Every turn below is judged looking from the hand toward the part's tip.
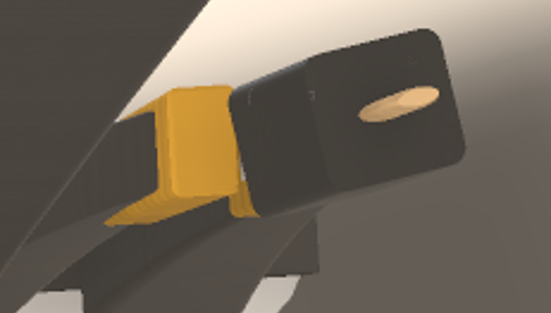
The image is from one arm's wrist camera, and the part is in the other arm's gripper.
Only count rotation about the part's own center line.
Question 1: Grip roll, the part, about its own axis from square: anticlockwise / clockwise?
clockwise
